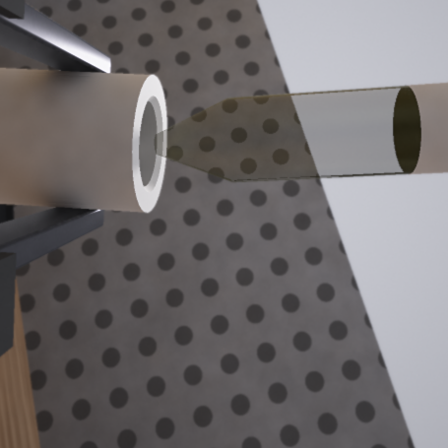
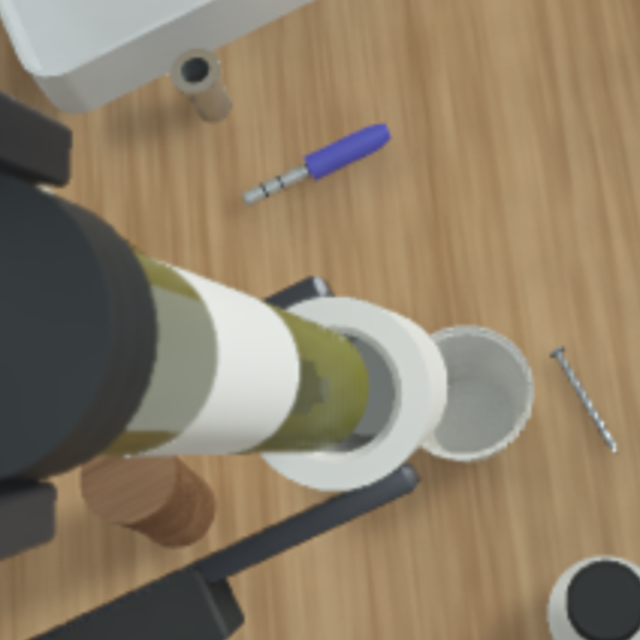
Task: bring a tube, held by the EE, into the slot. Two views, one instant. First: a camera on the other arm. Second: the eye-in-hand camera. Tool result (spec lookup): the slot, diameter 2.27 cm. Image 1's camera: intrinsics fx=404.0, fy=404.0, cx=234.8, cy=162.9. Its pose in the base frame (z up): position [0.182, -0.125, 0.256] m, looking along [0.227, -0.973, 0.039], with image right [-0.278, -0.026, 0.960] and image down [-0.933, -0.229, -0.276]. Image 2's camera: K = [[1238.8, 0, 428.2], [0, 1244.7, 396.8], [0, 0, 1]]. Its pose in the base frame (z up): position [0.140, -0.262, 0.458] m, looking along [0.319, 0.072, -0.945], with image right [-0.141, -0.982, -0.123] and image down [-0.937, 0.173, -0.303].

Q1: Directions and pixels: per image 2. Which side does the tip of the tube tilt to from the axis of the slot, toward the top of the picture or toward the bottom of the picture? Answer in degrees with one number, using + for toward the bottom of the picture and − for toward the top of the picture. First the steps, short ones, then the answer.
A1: Tip at [334, 393]
50 mm back along its center line: [251, 378]
If it were straight, that would be at [285, 402]
The difference has a component of 24.1 px toward the top of the picture
At about 6.85 px/mm, that's 24.1 / 6.85 = 3.5 mm
Its rear end leans asin(3.5 / 50) = 4° that way, so its tip points toward the bottom of the picture
So: 4

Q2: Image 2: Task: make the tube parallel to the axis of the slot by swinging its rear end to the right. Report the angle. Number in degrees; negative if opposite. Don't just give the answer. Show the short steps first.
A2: Tip at [334, 393]
50 mm back along its center line: [251, 378]
If it were straight, that would be at [285, 402]
The difference has a component of 34.2 px to the left
At about 6.74 px/mm, that's 34.2 / 6.74 = 5.1 mm
Its rear end leans asin(5.1 / 50) = 6° that way, so its tip points to the right
So: 6
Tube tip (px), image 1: [157, 144]
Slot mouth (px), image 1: [152, 144]
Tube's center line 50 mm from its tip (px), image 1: [348, 133]
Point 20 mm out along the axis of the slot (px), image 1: [227, 148]
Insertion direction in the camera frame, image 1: [-1.00, -0.05, 0.04]
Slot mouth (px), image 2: [334, 393]
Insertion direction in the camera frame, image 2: [0.07, -0.03, 1.00]
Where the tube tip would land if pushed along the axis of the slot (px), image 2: [335, 393]
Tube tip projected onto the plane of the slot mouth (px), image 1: [152, 144]
